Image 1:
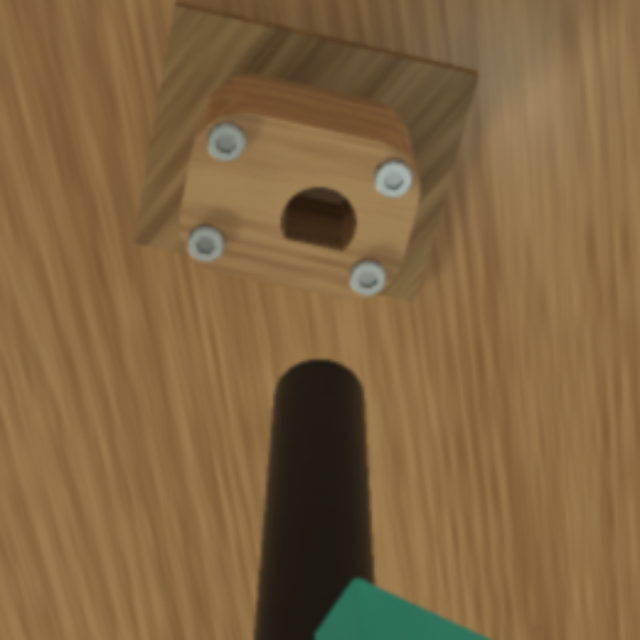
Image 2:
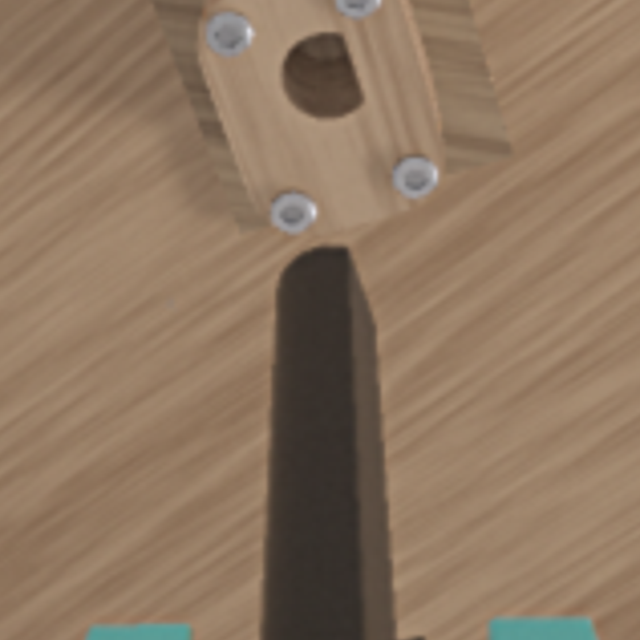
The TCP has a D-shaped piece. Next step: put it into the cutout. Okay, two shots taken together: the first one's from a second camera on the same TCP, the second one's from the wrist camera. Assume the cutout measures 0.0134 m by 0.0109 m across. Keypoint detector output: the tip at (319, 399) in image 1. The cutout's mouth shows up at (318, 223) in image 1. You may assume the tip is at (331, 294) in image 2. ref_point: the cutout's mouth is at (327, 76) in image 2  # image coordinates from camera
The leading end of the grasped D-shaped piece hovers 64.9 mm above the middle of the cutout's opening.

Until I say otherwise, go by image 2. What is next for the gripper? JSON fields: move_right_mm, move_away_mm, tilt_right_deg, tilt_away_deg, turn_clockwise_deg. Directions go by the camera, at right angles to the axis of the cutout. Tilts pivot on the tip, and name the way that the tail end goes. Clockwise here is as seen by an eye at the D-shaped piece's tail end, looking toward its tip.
{"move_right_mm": -0.2, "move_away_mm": 0.4, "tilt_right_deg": 0, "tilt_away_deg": 0, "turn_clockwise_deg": 0}
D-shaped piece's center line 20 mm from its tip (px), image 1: (318, 482)
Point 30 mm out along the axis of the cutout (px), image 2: (328, 162)
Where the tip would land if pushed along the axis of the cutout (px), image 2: (328, 73)
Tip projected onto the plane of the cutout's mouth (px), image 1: (320, 225)
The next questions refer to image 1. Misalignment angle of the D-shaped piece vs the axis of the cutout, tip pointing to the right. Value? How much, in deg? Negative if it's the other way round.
0
